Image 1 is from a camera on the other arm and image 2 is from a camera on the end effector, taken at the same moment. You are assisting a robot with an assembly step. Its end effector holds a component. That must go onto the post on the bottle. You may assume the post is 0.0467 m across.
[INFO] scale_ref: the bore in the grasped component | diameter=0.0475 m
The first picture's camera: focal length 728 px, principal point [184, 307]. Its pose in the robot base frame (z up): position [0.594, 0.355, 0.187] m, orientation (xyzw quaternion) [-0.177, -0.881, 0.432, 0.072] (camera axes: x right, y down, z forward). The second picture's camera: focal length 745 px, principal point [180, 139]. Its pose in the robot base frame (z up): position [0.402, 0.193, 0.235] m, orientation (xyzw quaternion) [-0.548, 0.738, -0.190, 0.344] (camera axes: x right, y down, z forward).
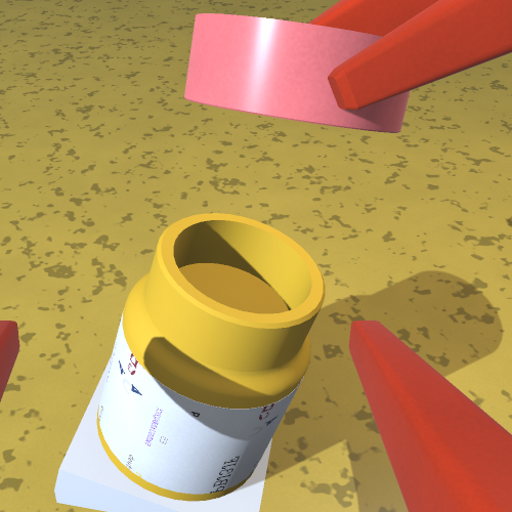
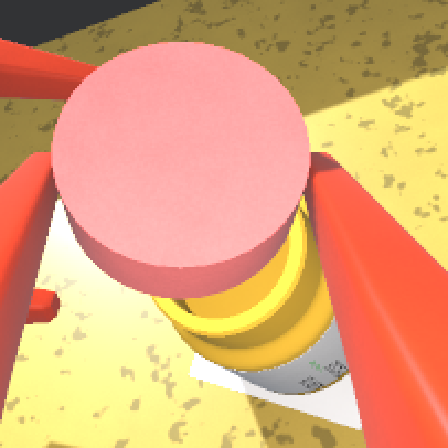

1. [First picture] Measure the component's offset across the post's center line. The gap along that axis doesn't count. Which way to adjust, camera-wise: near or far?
Near.
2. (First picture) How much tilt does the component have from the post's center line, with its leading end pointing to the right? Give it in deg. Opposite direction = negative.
11
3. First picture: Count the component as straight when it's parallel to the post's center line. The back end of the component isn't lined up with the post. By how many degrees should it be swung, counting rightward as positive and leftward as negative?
+11°
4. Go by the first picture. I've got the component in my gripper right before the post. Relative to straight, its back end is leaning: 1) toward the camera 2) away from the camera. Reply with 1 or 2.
2
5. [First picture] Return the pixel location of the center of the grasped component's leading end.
[290, 114]
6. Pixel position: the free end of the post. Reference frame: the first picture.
[243, 263]
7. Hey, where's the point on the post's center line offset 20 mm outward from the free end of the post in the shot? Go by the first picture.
[266, 202]
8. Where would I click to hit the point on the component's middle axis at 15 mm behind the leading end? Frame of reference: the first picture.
[303, 48]
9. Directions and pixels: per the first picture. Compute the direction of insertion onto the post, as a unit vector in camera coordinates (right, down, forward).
[-0.24, 0.72, 0.65]
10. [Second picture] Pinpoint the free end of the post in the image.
[220, 247]
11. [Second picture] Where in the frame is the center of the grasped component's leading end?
[180, 186]
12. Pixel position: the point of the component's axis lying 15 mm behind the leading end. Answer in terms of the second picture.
[180, 153]
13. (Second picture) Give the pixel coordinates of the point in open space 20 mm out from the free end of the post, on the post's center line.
[191, 221]
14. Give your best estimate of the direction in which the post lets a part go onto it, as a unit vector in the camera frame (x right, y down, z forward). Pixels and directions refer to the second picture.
[0.40, 0.43, 0.81]
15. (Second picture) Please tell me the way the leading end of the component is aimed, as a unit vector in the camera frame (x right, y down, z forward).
[0.00, 0.50, 0.87]
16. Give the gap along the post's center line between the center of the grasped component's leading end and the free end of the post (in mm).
40.8 mm
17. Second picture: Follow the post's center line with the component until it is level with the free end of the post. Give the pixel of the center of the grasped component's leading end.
[242, 244]
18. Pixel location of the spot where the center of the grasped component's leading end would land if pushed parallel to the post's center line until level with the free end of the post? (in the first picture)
[240, 249]
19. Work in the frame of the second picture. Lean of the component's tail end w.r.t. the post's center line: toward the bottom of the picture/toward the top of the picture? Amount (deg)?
up, 2°
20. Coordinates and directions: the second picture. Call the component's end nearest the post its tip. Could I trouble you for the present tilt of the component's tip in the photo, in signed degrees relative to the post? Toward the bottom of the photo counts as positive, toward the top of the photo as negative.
+2°
